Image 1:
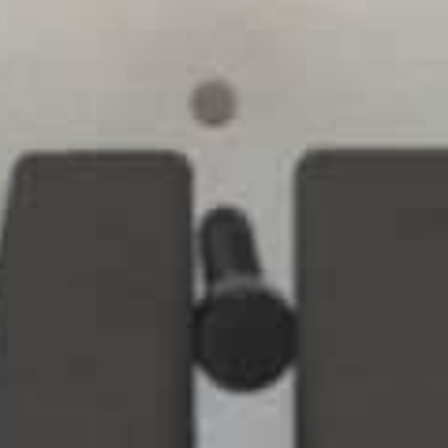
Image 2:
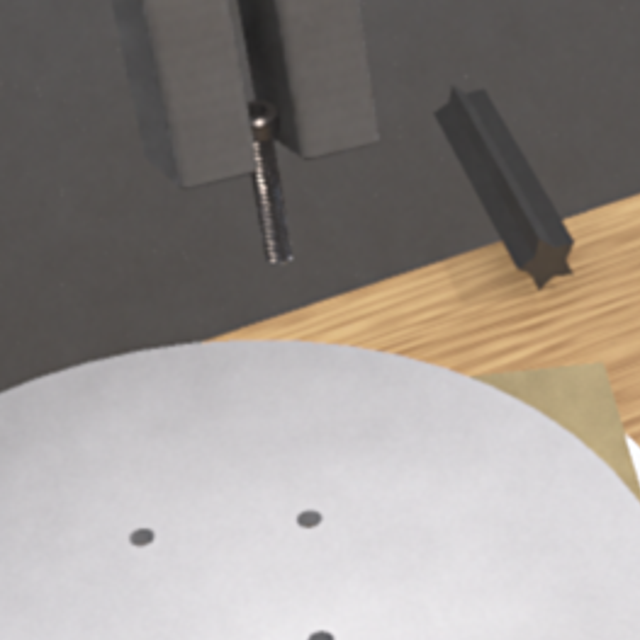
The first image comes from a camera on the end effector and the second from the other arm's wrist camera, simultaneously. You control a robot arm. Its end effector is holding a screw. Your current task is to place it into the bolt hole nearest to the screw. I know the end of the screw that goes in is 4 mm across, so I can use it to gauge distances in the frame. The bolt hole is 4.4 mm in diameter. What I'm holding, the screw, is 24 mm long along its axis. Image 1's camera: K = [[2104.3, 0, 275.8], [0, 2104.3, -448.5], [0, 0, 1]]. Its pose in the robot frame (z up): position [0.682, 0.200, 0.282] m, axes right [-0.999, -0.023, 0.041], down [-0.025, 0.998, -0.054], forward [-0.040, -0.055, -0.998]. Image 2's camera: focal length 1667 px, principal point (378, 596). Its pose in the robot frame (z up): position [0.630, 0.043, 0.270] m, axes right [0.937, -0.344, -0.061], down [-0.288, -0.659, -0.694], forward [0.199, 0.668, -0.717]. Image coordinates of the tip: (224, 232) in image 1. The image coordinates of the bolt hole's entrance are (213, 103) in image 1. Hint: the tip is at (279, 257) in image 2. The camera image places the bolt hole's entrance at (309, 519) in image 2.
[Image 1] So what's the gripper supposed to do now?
Tilt the screw's rear end 2° to the left, pivoting on its tip. Move the screw 2.0 mm toward the bottom of the picture. Then push it straight in.
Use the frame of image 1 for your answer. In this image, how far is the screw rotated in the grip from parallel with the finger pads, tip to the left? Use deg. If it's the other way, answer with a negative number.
4
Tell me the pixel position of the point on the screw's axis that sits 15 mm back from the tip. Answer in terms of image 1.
(236, 298)
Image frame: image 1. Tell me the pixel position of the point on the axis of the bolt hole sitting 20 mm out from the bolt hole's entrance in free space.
(216, 151)
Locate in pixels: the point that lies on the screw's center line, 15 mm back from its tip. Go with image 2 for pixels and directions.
(263, 166)
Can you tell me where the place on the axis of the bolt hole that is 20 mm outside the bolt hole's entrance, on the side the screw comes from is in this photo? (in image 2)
(297, 427)
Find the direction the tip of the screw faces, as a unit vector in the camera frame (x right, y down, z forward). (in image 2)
[0.10, 0.69, 0.72]
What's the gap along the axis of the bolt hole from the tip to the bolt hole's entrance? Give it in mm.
53.5 mm
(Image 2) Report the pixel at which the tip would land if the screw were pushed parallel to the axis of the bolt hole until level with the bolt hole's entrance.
(312, 526)
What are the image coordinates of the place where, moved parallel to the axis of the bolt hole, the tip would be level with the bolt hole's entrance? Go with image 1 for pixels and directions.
(214, 81)
